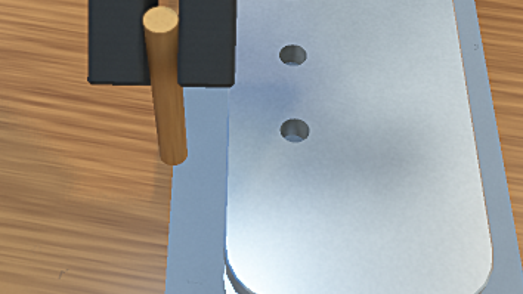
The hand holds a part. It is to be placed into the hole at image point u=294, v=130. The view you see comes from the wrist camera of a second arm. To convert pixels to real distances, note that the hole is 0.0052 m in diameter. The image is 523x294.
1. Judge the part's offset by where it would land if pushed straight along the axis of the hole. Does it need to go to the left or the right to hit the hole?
right
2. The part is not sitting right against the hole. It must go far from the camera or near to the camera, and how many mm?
Far from the camera, by 11 mm.
